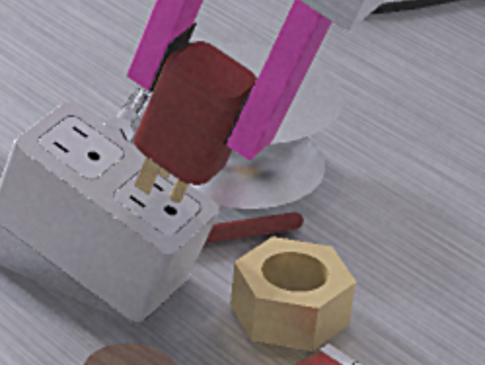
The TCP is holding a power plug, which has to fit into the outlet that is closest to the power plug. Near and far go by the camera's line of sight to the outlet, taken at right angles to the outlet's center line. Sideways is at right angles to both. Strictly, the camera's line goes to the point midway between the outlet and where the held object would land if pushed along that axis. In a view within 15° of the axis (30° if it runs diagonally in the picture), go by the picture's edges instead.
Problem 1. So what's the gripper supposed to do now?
It's lined up and straight, so slide it straight in.

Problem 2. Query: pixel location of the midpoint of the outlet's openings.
(157, 201)

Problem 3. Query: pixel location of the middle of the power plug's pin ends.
(162, 190)

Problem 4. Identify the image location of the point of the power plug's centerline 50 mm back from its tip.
(207, 89)

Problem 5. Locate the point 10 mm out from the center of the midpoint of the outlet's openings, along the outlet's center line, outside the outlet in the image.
(166, 182)

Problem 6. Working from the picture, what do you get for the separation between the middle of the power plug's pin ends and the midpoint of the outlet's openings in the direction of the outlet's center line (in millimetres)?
6 mm

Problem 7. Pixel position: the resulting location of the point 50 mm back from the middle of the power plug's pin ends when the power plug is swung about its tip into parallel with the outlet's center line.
(207, 89)

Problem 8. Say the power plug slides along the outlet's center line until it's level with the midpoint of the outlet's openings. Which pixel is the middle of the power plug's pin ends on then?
(157, 201)
